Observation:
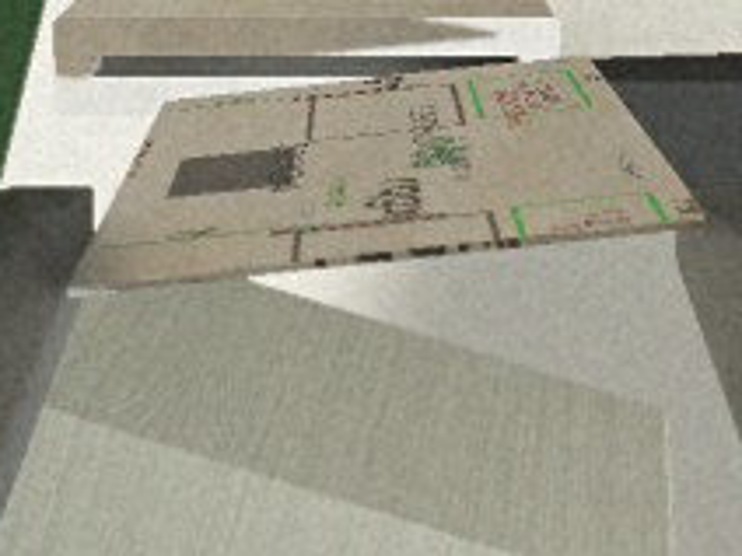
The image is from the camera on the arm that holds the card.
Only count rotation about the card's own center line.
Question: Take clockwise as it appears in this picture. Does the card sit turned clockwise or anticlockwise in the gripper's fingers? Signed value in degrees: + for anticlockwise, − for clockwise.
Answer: +6

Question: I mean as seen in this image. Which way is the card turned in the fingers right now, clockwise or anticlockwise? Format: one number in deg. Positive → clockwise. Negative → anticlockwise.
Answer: -6

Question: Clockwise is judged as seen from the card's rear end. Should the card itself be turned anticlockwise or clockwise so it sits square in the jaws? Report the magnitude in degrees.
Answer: Clockwise, 6 degrees
